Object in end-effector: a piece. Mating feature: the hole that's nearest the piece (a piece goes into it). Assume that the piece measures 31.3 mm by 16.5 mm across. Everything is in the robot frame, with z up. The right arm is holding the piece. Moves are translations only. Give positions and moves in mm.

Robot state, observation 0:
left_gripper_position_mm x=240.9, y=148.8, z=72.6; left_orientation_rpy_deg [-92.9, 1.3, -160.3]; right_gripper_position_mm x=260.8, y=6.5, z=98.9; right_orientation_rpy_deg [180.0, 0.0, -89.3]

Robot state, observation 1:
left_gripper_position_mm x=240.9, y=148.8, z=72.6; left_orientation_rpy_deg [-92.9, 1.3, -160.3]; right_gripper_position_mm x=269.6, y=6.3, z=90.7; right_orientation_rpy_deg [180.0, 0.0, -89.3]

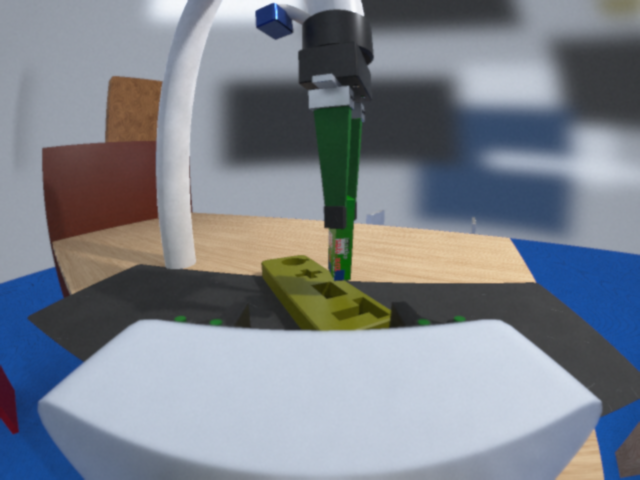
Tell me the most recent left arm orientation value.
[-92.9, 1.3, -160.3]

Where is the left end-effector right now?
x=240.9, y=148.8, z=72.6
